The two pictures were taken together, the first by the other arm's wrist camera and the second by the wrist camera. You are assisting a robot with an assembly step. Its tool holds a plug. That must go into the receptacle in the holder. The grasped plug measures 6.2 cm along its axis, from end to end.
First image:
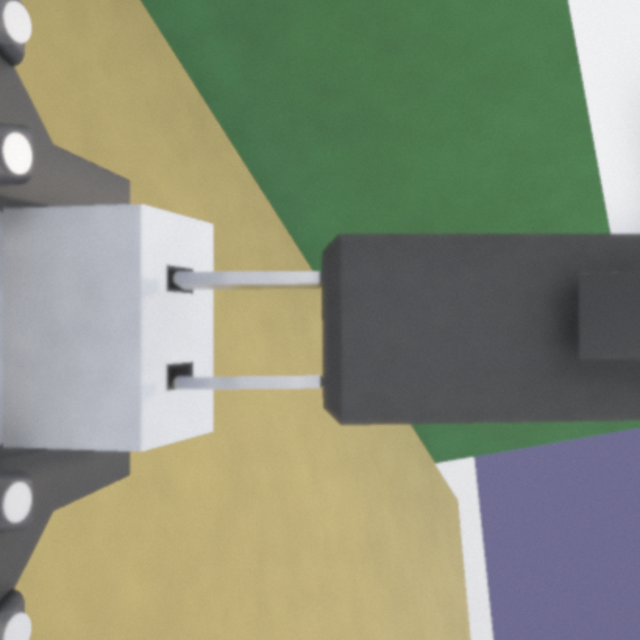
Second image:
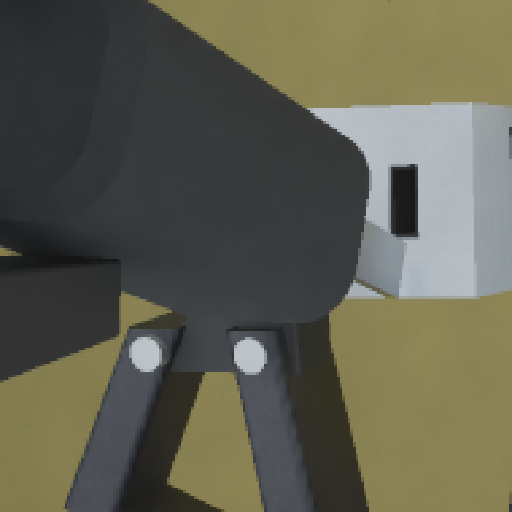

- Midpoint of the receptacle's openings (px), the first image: (180, 327)
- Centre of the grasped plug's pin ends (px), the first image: (177, 332)
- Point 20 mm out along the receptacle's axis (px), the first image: (326, 327)
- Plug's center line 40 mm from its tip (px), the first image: (497, 329)
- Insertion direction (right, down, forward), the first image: [-0.97, 0.00, 0.22]
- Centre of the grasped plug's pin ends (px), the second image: (346, 267)
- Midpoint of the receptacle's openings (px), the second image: (352, 202)
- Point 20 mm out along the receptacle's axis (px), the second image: (267, 207)
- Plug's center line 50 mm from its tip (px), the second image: (86, 134)
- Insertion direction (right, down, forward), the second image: [0.29, 0.00, 0.96]
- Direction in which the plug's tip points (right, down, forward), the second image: [0.29, 0.29, 0.91]
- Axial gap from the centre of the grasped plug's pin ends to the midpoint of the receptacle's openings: 3.0 mm
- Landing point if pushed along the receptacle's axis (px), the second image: (358, 265)
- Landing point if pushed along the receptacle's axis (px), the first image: (155, 332)
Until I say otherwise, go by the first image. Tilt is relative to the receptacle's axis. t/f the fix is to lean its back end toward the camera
true
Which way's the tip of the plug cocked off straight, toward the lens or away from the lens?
Toward
